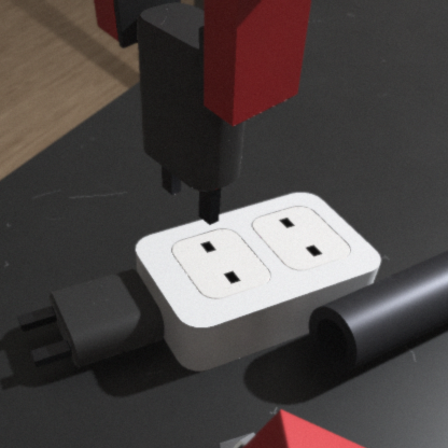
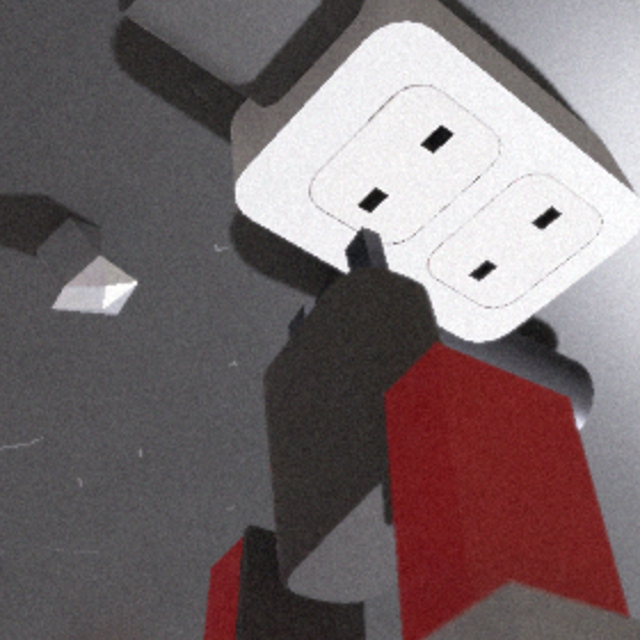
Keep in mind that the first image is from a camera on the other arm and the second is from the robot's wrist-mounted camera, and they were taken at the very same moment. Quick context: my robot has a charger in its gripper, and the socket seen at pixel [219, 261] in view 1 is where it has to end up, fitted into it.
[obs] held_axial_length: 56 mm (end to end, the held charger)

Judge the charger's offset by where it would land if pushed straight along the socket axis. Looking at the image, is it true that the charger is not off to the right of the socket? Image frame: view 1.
Yes
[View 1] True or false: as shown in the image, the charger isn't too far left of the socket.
False
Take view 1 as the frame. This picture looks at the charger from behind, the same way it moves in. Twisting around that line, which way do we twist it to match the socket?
Clockwise.
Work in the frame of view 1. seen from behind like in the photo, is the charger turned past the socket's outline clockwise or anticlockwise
anticlockwise
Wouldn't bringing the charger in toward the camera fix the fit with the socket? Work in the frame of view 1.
No
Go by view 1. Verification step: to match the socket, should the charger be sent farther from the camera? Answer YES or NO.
YES
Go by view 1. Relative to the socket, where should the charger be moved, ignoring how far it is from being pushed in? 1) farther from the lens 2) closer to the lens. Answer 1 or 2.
1
